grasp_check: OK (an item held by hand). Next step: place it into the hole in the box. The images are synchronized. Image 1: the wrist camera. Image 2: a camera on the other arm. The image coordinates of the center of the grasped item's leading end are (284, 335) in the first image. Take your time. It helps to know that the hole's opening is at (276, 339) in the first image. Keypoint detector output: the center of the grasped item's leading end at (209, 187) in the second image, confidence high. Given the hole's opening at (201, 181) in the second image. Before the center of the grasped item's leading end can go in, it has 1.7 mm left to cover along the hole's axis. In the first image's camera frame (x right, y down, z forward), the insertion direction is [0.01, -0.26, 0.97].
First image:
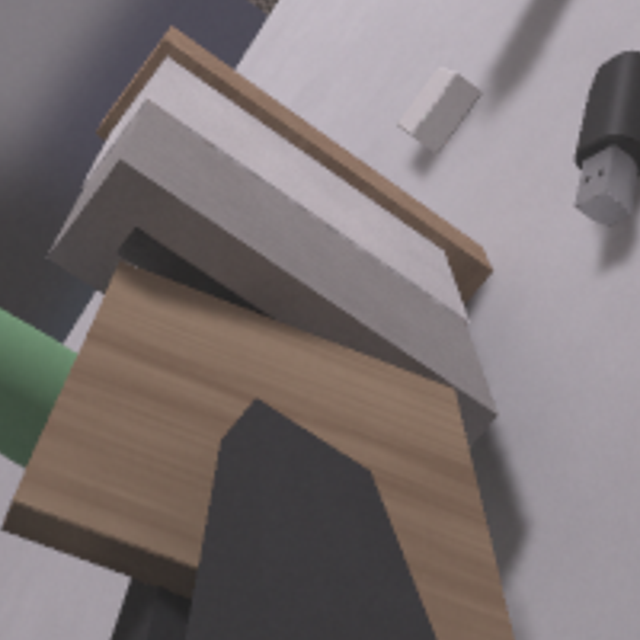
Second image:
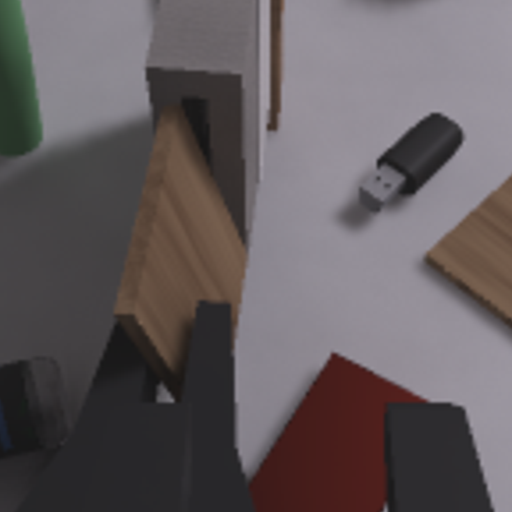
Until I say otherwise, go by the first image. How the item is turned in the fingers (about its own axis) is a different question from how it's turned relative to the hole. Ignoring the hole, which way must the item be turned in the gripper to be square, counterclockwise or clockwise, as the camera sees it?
It must be turned clockwise in the gripper.
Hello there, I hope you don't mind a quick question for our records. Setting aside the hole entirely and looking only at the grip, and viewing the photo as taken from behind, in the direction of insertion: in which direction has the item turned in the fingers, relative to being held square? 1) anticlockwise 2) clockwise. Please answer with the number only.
1
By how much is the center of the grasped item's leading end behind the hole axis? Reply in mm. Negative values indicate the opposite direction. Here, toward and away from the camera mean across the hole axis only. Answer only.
-2
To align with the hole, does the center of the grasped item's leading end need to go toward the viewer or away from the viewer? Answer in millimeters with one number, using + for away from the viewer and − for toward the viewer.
2
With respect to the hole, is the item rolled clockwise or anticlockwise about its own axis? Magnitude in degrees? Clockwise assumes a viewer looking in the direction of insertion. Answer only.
15 deg anticlockwise
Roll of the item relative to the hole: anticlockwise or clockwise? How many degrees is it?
15 deg anticlockwise
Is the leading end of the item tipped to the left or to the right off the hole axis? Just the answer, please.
right
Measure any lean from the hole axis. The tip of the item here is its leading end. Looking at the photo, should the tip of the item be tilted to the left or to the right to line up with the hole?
To the left.
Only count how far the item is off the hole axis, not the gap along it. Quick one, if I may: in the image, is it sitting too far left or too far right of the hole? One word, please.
right
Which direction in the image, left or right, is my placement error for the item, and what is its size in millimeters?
Right, 1 mm
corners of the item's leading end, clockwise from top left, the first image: (120, 260), (454, 388), (443, 408), (111, 281)
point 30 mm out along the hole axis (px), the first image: (274, 469)
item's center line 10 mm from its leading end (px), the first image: (282, 372)
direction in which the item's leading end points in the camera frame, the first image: [0.04, -0.25, 0.97]
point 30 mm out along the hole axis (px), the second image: (183, 290)
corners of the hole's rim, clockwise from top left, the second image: (181, 96), (207, 98), (217, 248), (197, 247)
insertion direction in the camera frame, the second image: [0.08, -0.85, 0.53]
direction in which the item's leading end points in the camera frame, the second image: [0.10, -0.83, 0.55]
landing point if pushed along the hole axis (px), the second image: (210, 181)
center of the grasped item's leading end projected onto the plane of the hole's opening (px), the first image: (284, 329)
